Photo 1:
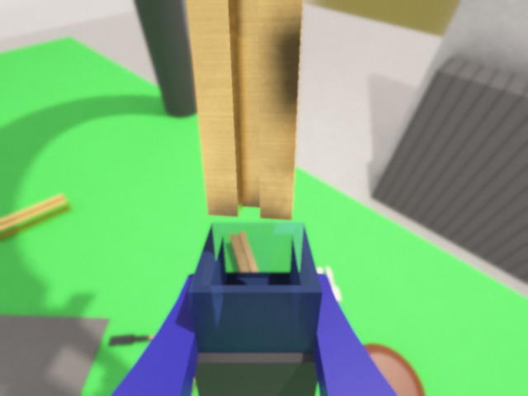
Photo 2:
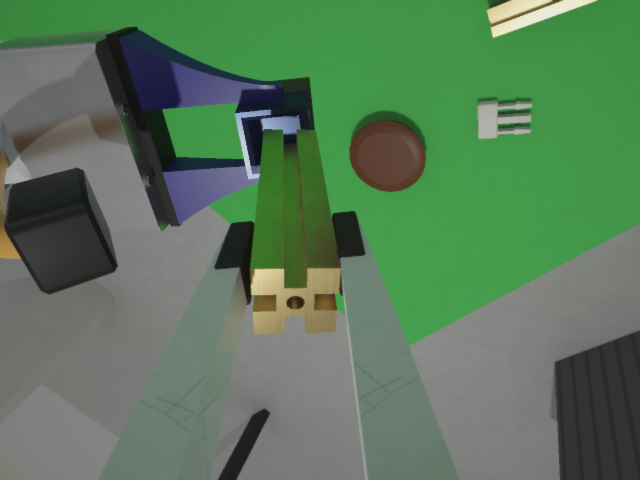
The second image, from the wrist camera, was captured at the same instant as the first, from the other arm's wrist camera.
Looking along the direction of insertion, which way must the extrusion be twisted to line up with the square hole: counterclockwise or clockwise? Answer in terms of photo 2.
counterclockwise

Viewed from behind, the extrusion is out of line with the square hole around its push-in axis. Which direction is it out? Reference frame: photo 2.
Clockwise

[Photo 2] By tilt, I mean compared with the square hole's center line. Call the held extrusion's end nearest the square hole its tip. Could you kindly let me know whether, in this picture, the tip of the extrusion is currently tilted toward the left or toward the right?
The tip is tilted toward the left.

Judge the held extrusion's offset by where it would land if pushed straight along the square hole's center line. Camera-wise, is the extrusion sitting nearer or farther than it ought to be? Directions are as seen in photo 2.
nearer

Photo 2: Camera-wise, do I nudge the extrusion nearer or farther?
farther

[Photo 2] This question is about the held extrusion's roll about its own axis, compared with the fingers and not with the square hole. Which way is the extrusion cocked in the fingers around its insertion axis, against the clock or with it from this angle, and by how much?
With the clock, 8°

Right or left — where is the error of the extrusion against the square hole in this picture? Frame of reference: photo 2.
Right

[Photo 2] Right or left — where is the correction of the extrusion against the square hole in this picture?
Left

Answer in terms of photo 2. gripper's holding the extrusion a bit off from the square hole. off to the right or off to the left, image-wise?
to the right
